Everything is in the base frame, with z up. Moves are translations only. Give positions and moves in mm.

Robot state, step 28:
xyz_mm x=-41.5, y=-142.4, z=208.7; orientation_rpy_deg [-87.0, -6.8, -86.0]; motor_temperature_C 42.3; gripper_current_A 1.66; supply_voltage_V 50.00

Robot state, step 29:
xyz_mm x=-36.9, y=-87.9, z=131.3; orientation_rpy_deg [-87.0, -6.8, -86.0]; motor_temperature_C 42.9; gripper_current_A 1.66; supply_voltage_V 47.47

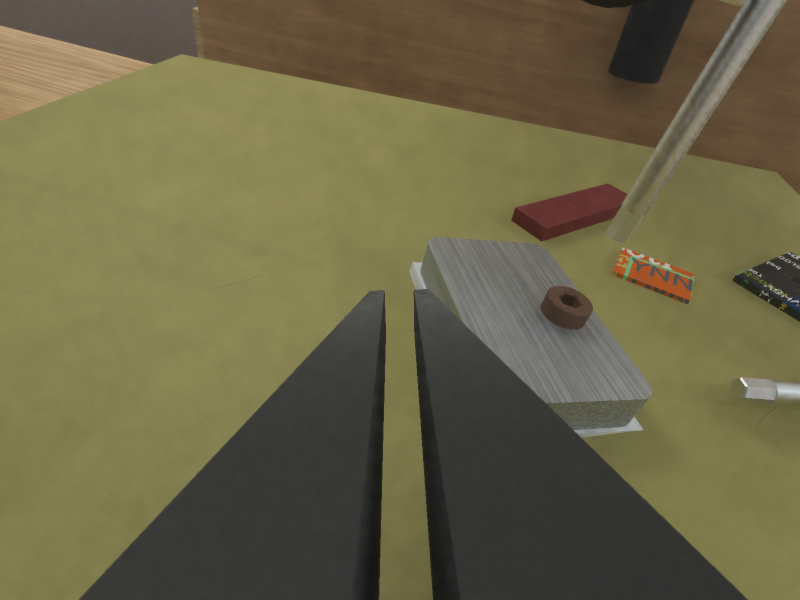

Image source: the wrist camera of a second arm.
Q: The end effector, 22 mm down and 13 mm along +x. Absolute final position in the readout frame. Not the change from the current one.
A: x=-23.9, y=-87.9, z=109.3
